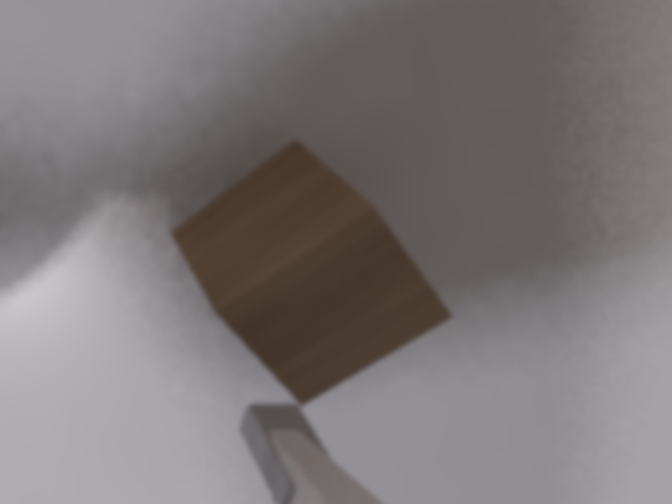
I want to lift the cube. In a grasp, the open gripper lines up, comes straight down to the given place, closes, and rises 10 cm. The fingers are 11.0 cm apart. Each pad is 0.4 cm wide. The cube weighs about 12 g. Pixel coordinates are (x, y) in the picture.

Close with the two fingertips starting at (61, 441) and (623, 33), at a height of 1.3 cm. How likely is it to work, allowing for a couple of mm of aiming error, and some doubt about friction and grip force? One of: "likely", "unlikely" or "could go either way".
likely
